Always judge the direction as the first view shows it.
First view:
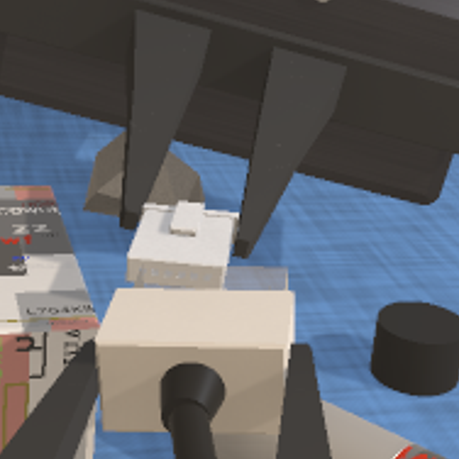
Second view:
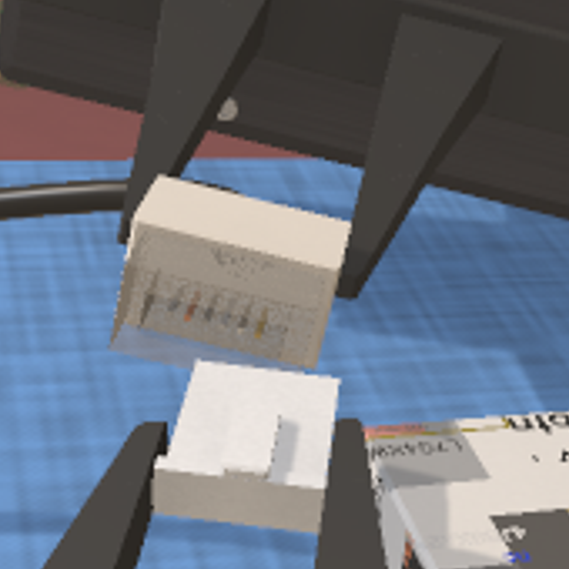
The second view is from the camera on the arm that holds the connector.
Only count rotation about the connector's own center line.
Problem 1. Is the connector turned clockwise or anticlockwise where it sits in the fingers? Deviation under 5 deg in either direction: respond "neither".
Anticlockwise

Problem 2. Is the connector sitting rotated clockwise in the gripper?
No

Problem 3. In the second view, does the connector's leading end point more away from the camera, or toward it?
Away
